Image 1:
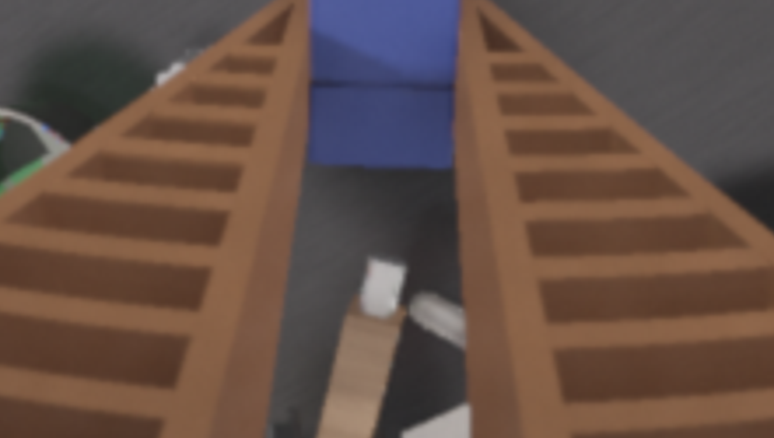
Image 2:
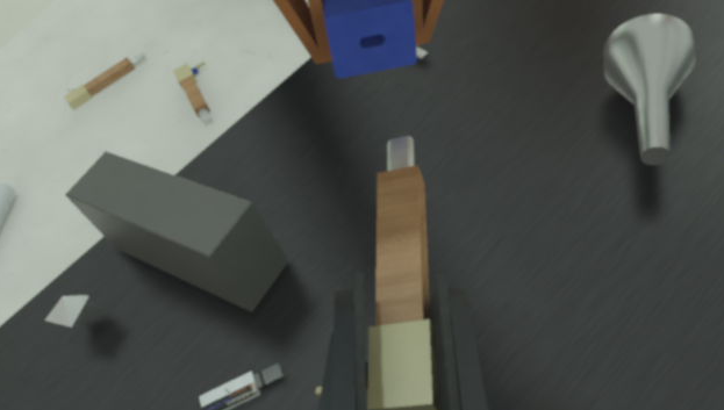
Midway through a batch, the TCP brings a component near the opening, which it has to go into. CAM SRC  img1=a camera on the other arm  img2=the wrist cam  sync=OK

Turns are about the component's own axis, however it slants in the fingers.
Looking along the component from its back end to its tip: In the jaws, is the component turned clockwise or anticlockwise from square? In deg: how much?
19.2° anticlockwise
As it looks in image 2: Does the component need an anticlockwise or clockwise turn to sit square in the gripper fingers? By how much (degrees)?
19.2° clockwise
